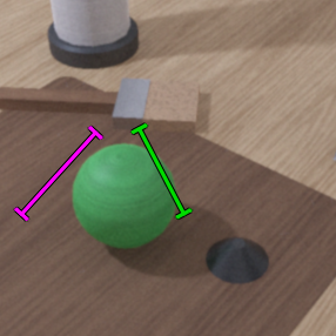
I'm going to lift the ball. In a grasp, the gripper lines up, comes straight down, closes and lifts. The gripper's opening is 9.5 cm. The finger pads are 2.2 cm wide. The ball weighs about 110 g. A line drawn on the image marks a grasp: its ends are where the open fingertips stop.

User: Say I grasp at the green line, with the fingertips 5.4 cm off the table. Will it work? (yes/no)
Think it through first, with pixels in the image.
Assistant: Open fingertips: (139, 128) and (183, 213)
Way in: clear.
The fingers overlap it by 1.4 cm from their tips.
They meet a corner or a slope.
That's too steep for friction to hold.
Answer: no
